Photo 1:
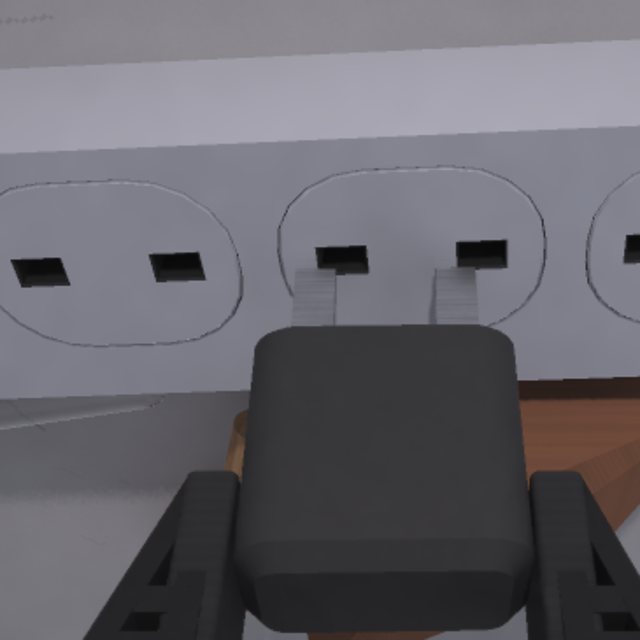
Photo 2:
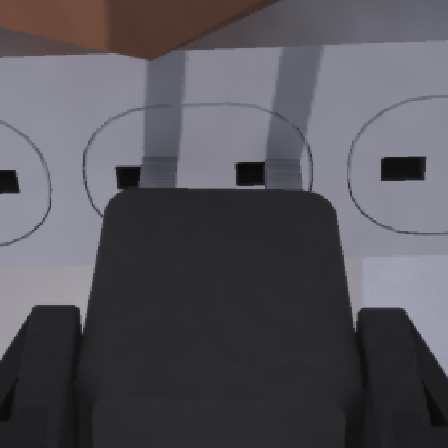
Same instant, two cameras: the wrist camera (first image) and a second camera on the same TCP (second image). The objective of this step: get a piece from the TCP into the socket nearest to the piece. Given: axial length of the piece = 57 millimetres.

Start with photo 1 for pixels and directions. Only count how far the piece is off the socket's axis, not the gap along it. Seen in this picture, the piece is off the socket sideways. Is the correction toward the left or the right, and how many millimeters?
Toward the right, 4.1 mm
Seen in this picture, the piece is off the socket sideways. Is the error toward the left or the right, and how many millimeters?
Toward the left, 4.1 mm
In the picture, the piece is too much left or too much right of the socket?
Too much left
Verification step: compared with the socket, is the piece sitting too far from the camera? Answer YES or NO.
YES
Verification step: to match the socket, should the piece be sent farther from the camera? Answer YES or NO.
NO
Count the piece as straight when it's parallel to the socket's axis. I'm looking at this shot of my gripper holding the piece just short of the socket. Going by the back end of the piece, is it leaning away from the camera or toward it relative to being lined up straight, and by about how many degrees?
Away from the camera, 7°
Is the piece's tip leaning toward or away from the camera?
It's leaning toward the camera.
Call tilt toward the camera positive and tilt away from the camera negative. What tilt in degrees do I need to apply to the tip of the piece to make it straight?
-7°
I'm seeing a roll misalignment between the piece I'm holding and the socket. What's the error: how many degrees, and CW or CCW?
3° CW
